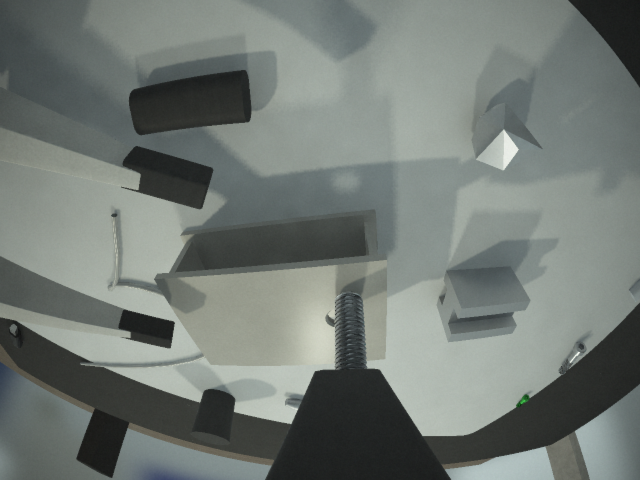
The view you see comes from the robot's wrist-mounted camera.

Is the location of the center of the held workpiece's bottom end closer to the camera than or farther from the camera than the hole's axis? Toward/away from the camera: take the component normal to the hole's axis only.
closer
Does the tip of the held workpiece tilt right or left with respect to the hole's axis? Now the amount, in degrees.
right, 1 degree
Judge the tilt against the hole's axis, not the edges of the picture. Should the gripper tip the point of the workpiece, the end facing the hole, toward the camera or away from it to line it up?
Away from it
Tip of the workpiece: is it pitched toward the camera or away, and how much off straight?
Toward, 8°
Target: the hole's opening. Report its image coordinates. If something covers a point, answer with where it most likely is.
[341, 318]
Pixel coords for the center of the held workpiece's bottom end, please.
[348, 299]
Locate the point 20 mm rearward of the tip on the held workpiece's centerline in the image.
[350, 351]
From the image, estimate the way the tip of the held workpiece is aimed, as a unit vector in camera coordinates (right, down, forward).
[0.03, -0.70, 0.72]
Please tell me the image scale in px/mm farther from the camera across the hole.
1.7
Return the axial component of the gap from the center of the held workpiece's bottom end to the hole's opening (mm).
2 mm
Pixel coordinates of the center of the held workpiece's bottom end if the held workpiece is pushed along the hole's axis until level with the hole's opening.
[348, 295]
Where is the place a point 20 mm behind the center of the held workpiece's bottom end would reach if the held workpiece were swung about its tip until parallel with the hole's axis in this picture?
[351, 347]
